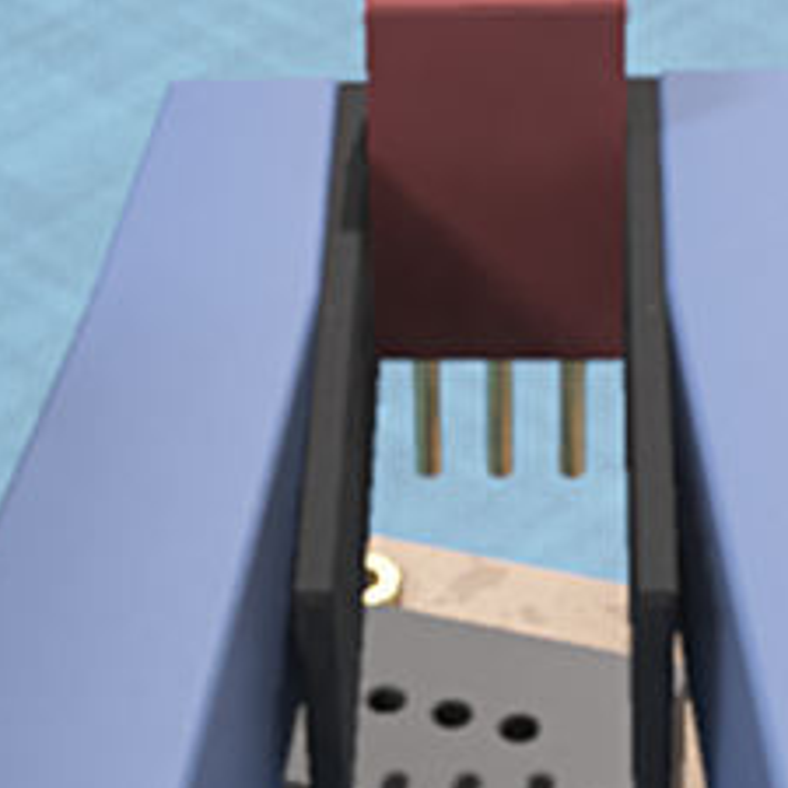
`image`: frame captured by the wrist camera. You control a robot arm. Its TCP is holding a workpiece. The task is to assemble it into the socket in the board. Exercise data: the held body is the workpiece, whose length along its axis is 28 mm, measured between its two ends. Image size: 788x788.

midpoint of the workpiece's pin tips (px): [500, 470]
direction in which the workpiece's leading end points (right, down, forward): [0.09, 0.78, 0.62]
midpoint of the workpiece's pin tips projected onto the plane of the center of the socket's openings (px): [503, 641]
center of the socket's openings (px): [451, 713]
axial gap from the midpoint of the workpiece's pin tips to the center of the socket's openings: 12 mm
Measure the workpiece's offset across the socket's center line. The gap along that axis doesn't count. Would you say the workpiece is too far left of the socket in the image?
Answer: No
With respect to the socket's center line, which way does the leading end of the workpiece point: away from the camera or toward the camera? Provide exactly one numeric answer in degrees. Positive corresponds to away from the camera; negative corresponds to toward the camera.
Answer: -1
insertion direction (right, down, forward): [0.10, 0.77, 0.63]
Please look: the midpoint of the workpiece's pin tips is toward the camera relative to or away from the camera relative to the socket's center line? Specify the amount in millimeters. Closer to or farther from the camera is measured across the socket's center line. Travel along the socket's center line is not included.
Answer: away, 5 mm
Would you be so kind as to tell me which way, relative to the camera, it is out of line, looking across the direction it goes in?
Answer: Away from the camera
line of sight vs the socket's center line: 46 degrees
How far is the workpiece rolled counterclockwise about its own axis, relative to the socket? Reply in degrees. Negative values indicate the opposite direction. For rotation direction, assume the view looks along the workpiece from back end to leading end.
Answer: +16
